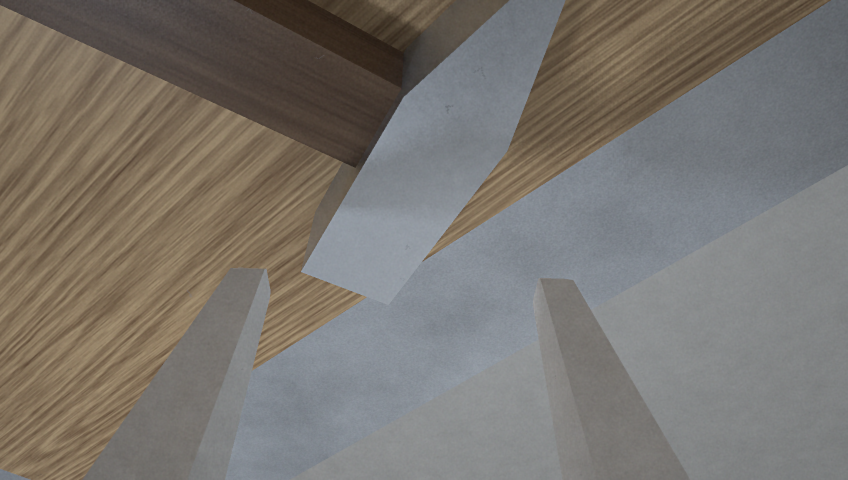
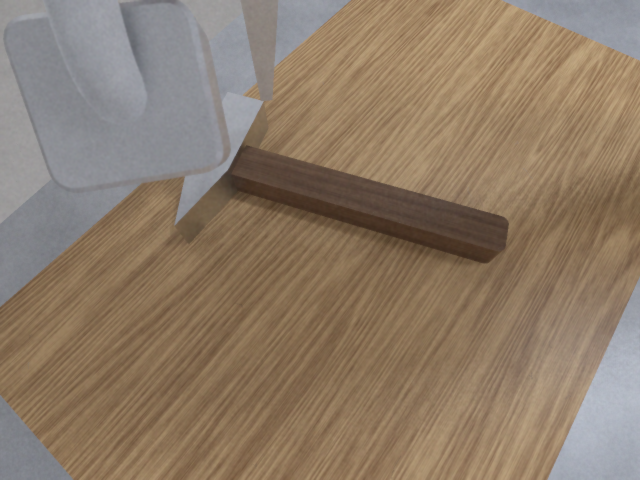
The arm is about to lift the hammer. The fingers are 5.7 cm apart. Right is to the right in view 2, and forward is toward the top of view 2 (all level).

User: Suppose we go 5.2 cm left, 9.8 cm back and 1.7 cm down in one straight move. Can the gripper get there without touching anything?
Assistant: Yes.
